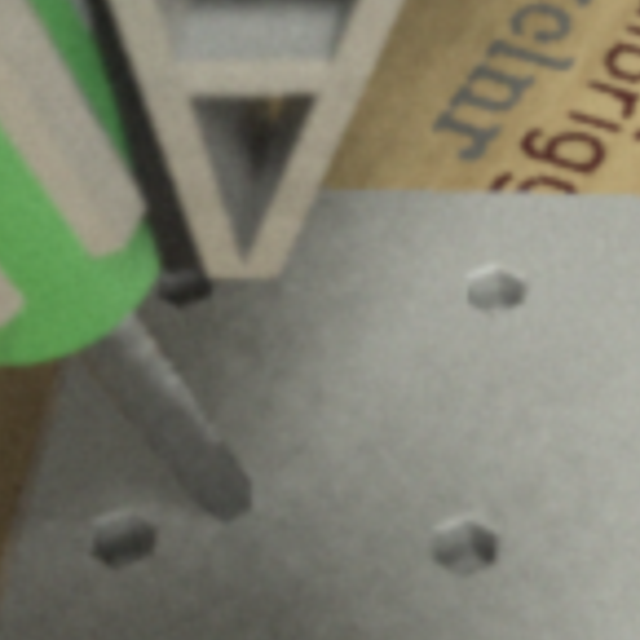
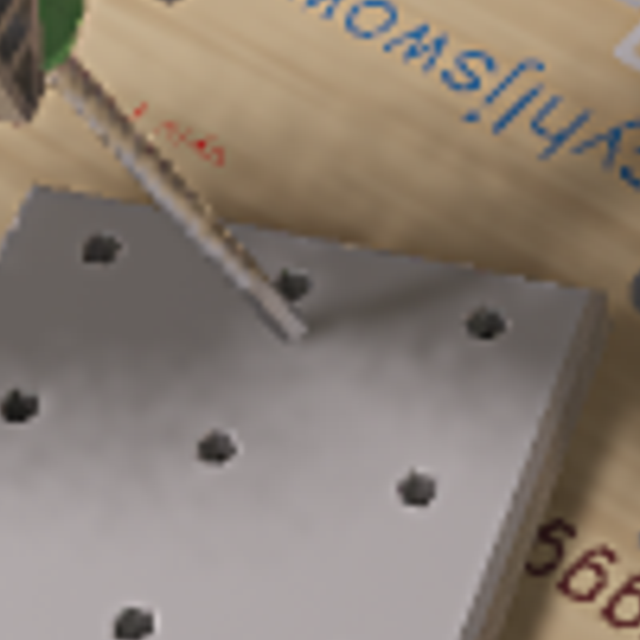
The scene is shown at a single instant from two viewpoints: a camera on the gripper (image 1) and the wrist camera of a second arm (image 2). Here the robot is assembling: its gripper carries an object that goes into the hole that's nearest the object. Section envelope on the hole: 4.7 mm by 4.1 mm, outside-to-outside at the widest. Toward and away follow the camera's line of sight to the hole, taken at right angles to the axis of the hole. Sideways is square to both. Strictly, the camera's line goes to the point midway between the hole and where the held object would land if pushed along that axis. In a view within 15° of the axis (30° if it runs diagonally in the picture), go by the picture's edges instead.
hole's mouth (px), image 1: [122, 537]
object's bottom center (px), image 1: [227, 497]
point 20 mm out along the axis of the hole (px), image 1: [55, 344]
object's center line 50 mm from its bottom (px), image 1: [30, 236]
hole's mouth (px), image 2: [291, 284]
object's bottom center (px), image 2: [293, 330]
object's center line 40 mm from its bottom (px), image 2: [95, 105]
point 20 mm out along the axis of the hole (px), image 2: [263, 174]
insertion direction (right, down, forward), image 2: [0.04, 0.66, 0.75]
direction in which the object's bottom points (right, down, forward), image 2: [0.43, 0.64, 0.63]
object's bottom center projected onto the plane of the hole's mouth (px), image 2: [294, 334]
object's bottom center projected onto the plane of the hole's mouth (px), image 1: [229, 504]

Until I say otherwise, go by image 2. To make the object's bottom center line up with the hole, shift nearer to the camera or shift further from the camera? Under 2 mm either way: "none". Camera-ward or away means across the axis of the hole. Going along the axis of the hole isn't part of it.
further

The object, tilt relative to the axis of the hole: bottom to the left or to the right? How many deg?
right, 21 degrees

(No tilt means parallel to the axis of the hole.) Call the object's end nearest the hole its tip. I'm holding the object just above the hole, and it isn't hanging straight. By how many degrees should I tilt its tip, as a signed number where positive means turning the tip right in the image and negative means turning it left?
-21°

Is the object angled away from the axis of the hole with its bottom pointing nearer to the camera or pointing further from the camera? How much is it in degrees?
nearer, 11 degrees

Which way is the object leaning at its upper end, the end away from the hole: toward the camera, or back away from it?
Back away from it

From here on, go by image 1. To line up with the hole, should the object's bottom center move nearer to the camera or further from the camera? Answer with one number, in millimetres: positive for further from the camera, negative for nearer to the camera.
0

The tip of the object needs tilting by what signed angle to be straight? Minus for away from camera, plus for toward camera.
+22°

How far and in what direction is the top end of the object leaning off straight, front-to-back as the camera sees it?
22° toward the camera
